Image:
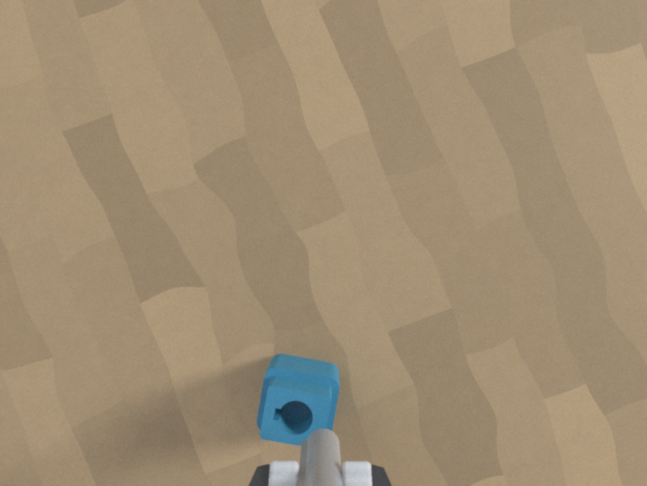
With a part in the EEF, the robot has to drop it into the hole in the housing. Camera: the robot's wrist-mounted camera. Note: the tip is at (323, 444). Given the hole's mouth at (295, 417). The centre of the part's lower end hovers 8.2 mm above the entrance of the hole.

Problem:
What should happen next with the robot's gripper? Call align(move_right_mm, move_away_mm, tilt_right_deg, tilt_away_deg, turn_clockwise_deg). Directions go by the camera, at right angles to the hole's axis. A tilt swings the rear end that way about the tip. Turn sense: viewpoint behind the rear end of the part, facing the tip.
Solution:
align(-7.2, -2.4, -1, 1, 10)
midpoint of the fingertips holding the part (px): (320, 468)
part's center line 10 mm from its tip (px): (323, 462)
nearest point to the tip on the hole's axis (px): (293, 430)
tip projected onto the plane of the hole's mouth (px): (323, 430)
